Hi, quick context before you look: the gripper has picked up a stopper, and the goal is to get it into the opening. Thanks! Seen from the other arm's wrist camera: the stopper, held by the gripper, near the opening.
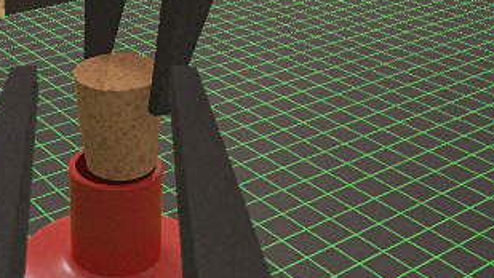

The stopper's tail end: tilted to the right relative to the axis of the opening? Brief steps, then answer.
Lower end at [121, 161]
30 mm back along its center line: [118, 87]
If it were straight, that would be at [121, 86]
The difference has a component of 2.5 px to the left
At about 2.87 px/mm, that's 2.5 / 2.87 = 0.9 mm
Its tail end leans asin(0.9 / 30) = 2° that way, so its lower end points to the right
So: No

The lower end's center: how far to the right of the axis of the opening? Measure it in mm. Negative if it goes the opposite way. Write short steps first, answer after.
Lower end at [121, 161], opening at [115, 164]
Gap along the axis ≈ 0.6 mm
Pushed straight in, it lands at [121, 163]
Its miss has a component of 5.8 px to the right
Scale that way ≈ 2.75 px/mm
Offset = 5.8 / 2.75 = 2.1 mm
So: 2.1
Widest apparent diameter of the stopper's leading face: 69 px
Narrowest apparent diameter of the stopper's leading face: 36 px
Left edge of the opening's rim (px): [75, 164]
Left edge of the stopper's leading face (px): [86, 162]
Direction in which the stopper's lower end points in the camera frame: [0.04, 0.90, 0.43]
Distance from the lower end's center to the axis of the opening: 2.3 mm
